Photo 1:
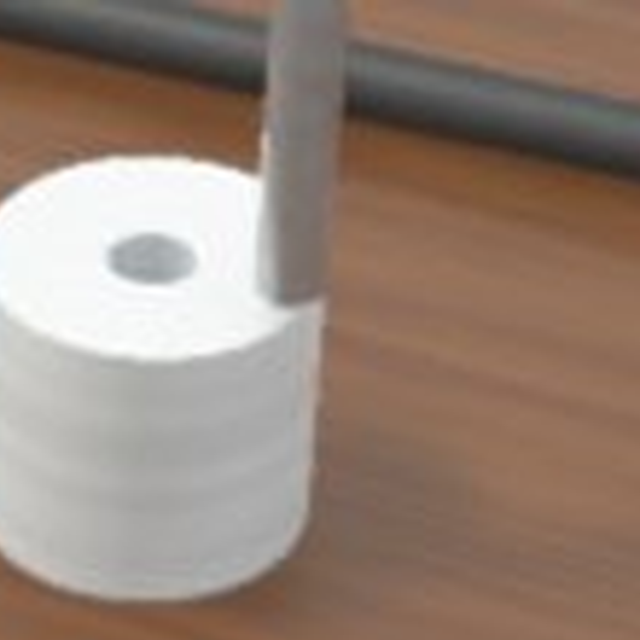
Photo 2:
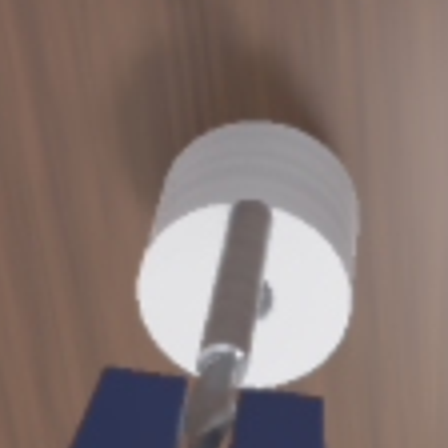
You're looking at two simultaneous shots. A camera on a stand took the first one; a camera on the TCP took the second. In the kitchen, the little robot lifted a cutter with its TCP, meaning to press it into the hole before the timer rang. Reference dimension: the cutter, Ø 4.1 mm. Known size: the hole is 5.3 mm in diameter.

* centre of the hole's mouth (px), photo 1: [153, 255]
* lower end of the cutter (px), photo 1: [288, 291]
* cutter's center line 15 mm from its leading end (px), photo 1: [308, 47]
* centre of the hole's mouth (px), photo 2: [243, 298]
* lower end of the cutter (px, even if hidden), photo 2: [251, 218]
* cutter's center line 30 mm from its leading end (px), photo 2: [213, 409]
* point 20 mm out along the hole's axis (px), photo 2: [221, 424]
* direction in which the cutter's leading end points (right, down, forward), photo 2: [0.08, -0.61, 0.79]
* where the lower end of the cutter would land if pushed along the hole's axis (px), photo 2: [252, 210]
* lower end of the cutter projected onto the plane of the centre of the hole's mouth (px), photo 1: [286, 312]

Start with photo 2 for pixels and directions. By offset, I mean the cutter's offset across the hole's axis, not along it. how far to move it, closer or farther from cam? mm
farther, 9.0 mm

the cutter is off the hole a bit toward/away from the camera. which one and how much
toward, 9.0 mm

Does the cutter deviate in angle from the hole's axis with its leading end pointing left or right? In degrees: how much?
0°

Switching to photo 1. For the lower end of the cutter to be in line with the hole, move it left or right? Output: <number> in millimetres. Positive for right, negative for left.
-7.6

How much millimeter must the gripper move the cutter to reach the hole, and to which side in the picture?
7.6 mm to the left
